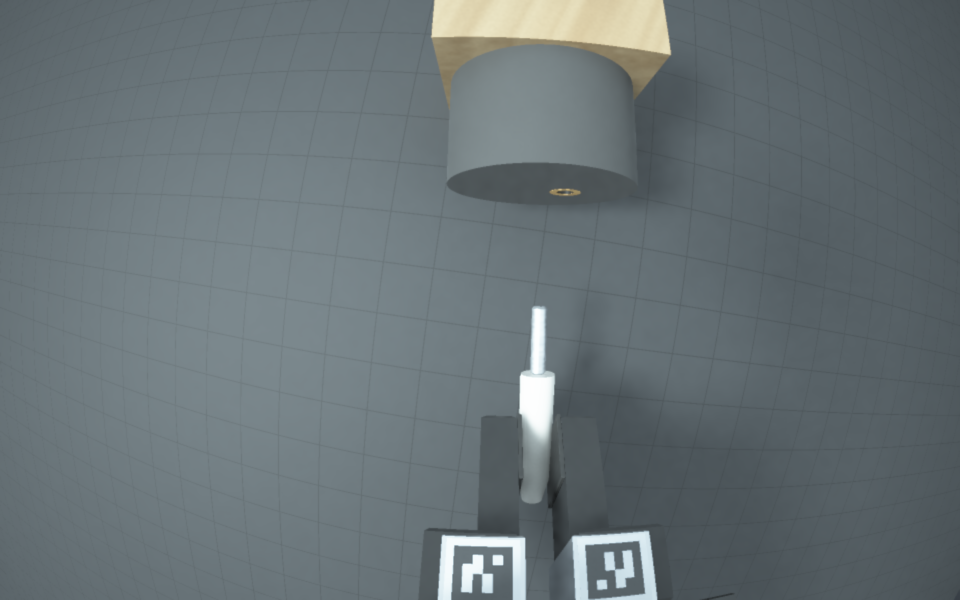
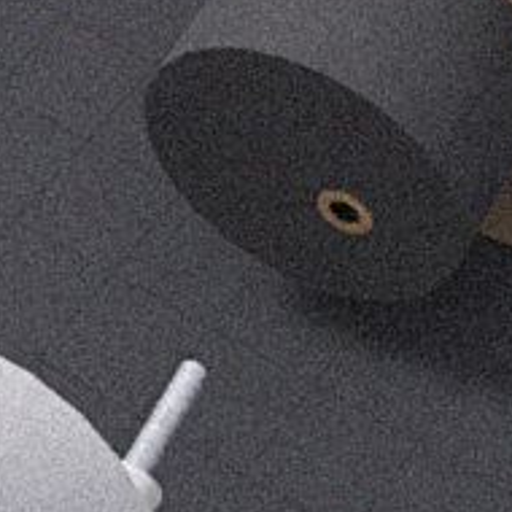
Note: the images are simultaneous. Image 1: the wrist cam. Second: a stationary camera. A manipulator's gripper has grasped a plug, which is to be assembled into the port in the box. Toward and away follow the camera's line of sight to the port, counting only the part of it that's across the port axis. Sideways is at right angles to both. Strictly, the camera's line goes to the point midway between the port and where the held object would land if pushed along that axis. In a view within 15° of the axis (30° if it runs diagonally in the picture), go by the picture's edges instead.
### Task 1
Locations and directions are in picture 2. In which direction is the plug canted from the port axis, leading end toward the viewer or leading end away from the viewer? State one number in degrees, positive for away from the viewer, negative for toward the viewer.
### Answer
-2

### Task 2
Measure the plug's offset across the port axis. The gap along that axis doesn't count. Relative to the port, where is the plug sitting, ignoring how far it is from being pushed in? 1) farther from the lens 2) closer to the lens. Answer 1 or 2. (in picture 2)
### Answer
1

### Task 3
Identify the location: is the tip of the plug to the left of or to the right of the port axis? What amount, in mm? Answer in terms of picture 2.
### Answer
Left, 5.5 mm

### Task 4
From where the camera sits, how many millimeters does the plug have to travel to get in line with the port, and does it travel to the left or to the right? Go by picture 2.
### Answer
5.5 mm, to the right
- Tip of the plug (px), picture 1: (539, 306)
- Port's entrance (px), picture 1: (565, 192)
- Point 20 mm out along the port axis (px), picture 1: (564, 268)
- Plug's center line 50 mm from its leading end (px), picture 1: (532, 481)
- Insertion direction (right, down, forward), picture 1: [0.02, -1.00, -0.06]
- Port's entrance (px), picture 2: (344, 212)
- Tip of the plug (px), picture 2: (197, 367)
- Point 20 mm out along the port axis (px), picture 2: (275, 324)
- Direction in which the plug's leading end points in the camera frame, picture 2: [0.41, -0.67, 0.62]
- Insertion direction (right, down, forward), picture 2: [0.42, -0.64, 0.65]
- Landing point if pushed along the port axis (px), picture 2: (304, 198)
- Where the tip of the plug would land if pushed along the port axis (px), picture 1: (542, 191)

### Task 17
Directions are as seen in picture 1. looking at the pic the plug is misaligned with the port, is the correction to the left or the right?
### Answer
to the right

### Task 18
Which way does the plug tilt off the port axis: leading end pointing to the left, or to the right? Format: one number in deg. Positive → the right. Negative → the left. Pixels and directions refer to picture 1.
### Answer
0
